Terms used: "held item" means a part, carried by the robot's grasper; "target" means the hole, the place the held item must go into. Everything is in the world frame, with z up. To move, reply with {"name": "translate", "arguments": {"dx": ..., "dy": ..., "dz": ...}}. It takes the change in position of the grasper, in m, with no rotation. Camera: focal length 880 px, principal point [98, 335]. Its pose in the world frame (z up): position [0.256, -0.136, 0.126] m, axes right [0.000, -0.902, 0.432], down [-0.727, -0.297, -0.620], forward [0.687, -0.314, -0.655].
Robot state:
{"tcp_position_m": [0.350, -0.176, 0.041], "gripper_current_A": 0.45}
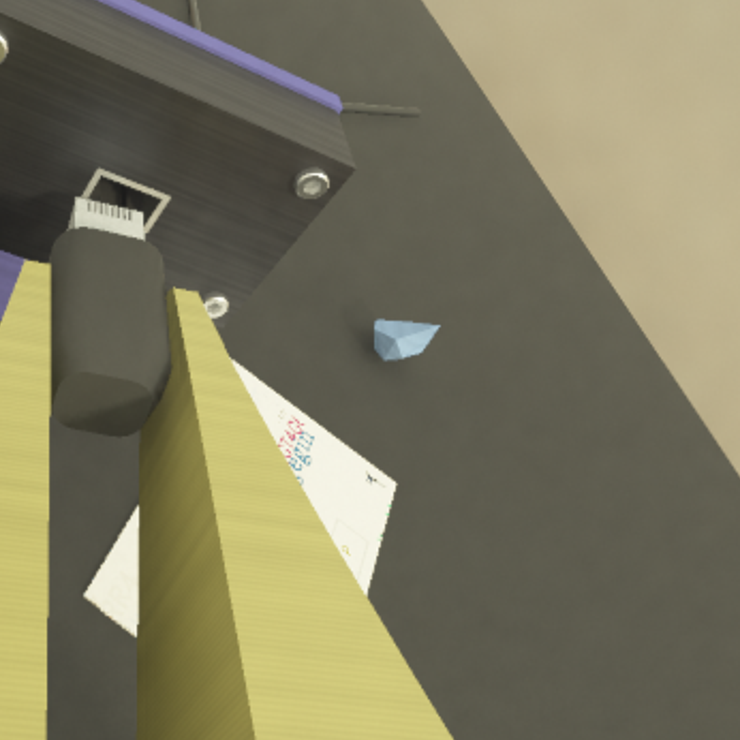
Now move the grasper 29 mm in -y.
{"name": "translate", "arguments": {"dx": 0.000, "dy": -0.029, "dz": 0.000}}

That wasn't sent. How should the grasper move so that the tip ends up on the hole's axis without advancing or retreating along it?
{"name": "translate", "arguments": {"dx": 0.000, "dy": -0.003, "dz": 0.001}}
